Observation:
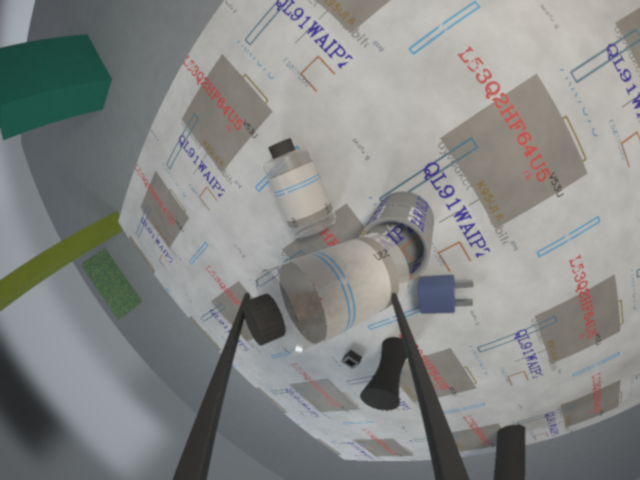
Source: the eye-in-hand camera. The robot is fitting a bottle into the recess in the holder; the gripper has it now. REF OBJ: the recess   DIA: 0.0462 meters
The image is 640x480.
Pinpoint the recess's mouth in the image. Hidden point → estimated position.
(392,252)

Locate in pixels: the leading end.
(383,267)

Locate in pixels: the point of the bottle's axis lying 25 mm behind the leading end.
(351,282)

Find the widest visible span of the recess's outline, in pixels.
63

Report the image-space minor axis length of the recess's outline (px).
55

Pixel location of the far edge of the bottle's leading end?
(375,290)

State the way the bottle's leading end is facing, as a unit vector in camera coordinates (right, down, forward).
[0.82, -0.26, 0.51]

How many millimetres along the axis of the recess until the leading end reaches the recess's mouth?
35 mm

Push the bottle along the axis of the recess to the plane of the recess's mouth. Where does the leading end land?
(393,241)

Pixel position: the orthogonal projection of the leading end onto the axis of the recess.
(381,279)

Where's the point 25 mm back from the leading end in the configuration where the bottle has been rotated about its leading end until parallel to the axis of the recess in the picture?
(372,292)

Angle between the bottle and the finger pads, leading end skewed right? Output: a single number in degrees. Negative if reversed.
55

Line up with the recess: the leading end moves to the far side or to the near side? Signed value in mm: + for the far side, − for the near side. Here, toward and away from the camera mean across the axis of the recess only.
8

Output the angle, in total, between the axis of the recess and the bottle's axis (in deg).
31
